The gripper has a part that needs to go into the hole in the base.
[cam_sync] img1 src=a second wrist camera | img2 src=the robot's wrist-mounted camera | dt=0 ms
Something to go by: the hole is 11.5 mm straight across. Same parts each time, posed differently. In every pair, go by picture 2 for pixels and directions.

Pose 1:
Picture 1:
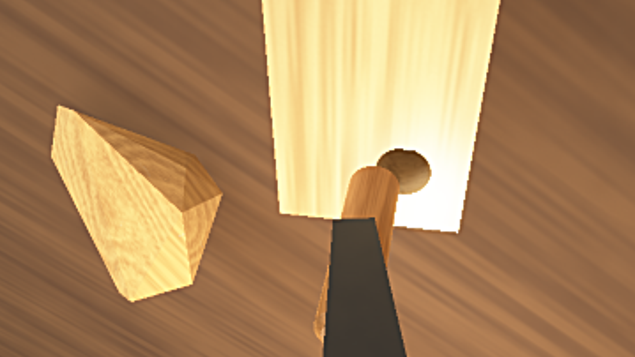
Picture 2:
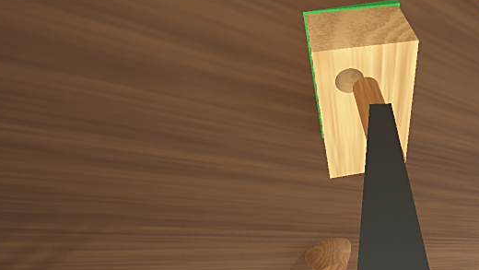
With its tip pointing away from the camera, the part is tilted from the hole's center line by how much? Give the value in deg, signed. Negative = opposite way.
0
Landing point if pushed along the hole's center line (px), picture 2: [362, 79]

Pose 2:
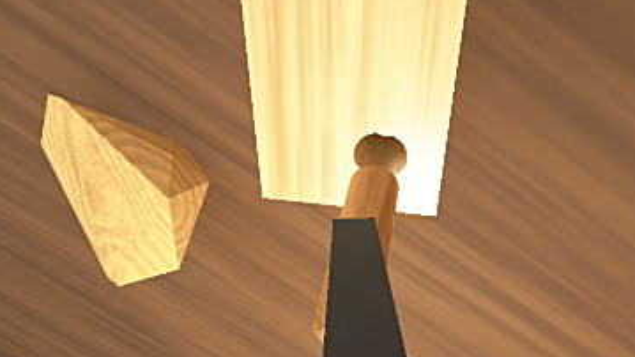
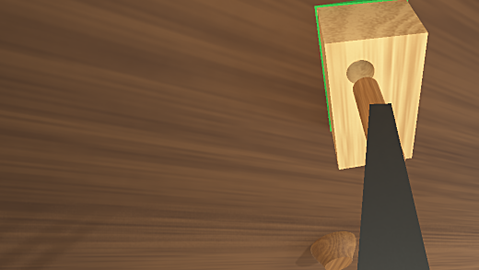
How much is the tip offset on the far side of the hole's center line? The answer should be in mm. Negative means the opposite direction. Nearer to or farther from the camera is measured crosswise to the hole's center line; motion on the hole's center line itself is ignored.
0.0
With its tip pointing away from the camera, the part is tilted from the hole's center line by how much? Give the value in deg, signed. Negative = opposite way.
0
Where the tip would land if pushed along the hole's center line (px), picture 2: [360, 72]

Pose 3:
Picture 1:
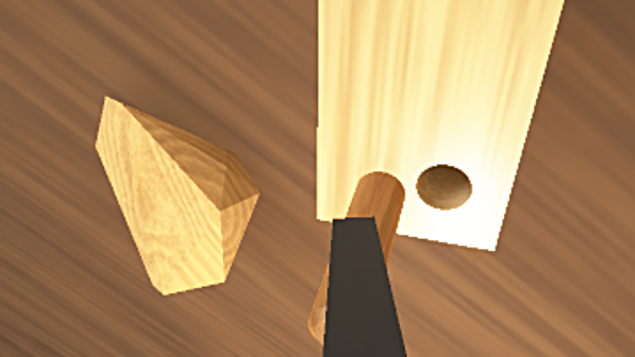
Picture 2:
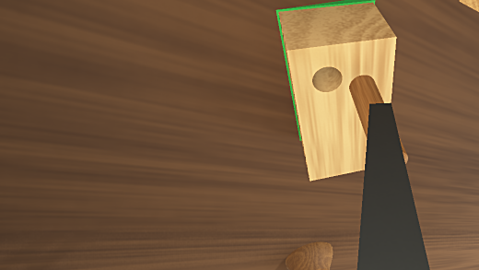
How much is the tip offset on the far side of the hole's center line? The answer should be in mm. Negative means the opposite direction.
3.9
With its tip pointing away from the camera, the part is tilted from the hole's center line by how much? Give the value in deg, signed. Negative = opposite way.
-2
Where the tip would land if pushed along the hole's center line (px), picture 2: [358, 76]
